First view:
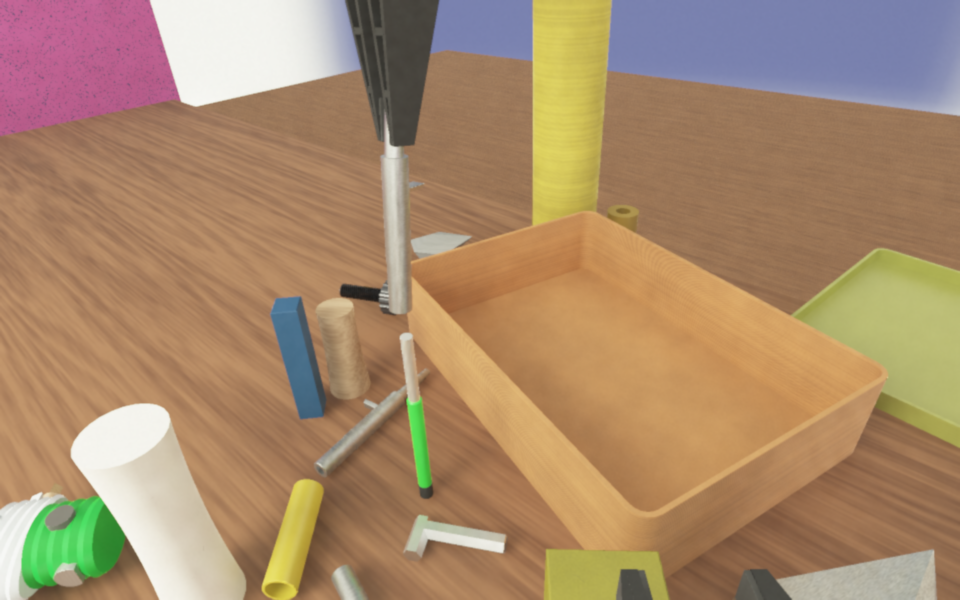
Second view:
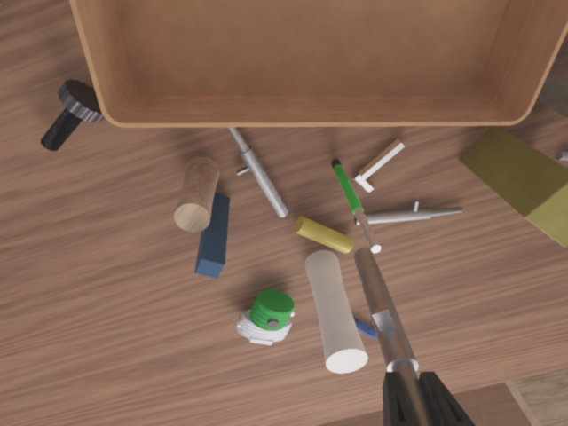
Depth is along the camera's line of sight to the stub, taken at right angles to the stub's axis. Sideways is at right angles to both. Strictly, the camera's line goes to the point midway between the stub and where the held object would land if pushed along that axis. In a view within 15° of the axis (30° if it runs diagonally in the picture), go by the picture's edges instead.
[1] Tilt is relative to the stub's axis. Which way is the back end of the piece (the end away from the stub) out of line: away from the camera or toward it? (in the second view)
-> Toward it

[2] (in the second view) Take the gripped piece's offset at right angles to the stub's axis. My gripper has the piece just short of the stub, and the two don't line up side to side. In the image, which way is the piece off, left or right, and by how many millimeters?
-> Left, 7.9 mm

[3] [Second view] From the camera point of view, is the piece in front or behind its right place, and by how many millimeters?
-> In front, 7.1 mm

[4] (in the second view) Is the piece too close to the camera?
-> Yes.

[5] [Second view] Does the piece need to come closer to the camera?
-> No.

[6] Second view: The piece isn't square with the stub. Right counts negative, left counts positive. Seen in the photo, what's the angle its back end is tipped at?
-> 1.7°

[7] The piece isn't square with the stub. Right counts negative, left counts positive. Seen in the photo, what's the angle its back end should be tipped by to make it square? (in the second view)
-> -1.7°
